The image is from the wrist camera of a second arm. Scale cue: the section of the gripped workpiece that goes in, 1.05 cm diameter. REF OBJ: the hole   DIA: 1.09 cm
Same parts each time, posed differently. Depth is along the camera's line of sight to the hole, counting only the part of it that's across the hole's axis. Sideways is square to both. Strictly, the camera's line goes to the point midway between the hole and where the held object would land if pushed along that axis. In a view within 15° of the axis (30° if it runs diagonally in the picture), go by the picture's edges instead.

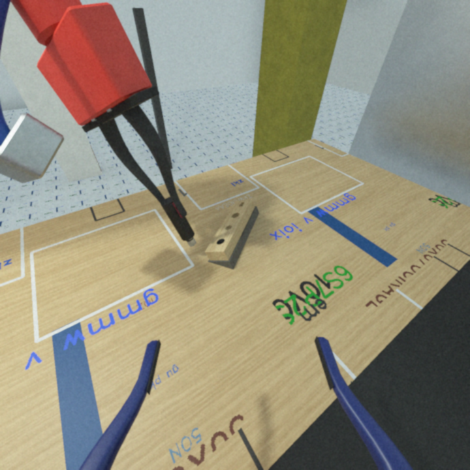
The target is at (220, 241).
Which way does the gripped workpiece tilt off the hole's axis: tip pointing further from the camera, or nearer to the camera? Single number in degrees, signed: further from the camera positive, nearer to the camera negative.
+2.9
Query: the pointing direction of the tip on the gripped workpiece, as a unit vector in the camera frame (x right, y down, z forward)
[0.32, 0.75, 0.59]

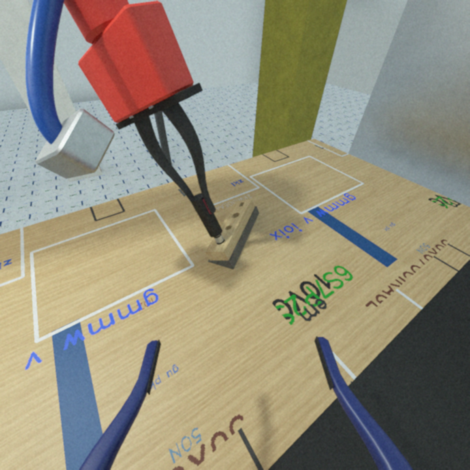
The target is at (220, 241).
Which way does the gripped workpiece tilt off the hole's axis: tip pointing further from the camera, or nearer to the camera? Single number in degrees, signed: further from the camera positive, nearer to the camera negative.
0.0
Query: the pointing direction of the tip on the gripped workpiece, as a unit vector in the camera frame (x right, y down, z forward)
[0.36, 0.75, 0.55]
